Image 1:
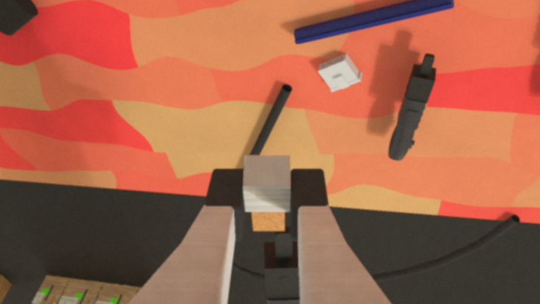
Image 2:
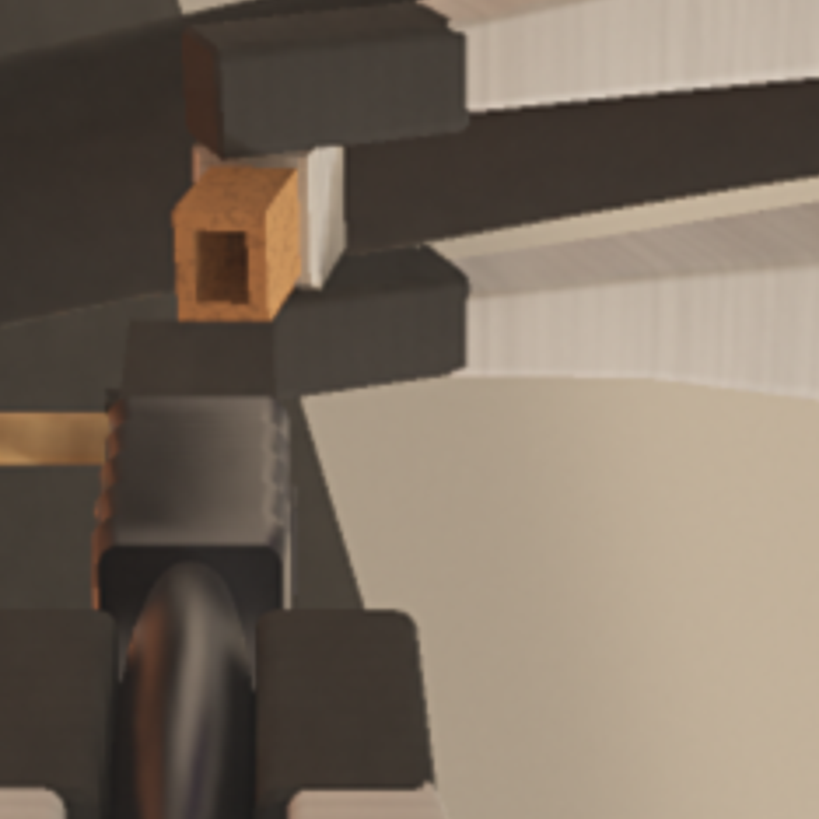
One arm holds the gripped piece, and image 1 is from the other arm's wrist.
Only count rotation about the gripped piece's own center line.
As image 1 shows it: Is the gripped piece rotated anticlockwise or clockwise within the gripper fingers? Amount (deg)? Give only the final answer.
0°

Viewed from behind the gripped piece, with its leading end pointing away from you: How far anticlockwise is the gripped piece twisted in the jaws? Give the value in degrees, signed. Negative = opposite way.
0

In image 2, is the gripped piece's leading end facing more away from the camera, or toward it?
away
